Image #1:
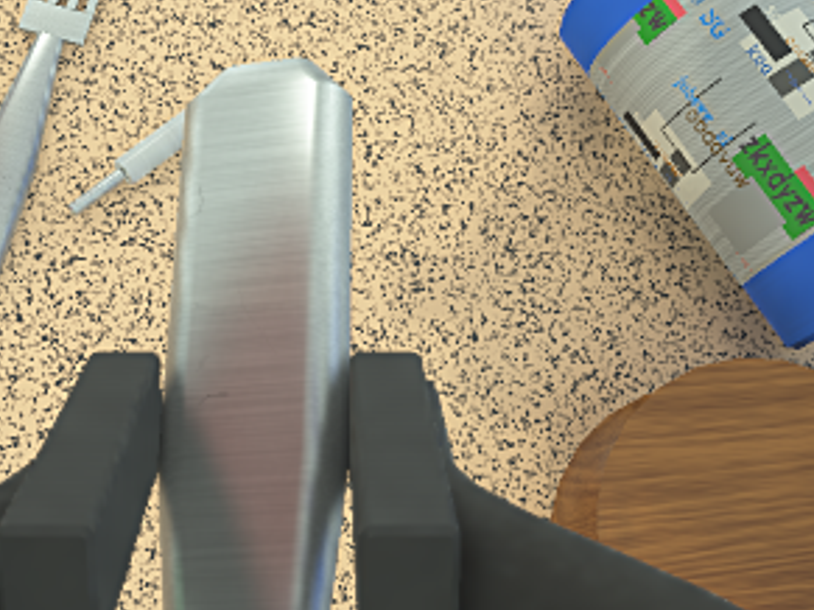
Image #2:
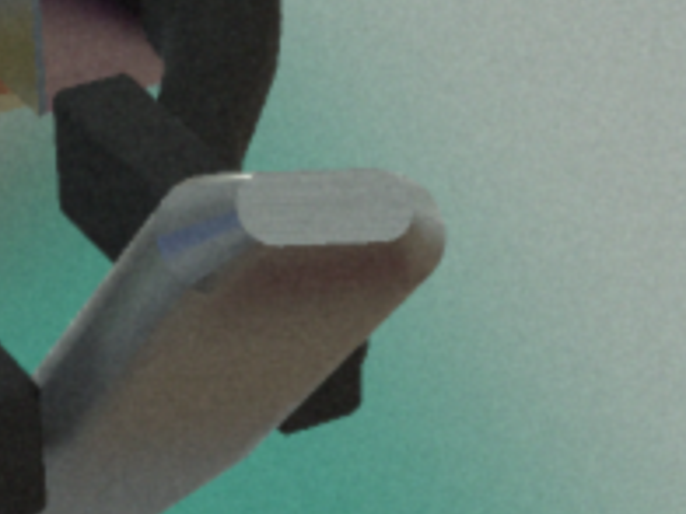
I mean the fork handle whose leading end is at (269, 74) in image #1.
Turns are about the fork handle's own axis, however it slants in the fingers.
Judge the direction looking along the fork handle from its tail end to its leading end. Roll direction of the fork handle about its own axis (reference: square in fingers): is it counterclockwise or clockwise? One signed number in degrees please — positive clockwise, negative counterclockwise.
-14
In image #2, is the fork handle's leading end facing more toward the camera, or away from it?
toward
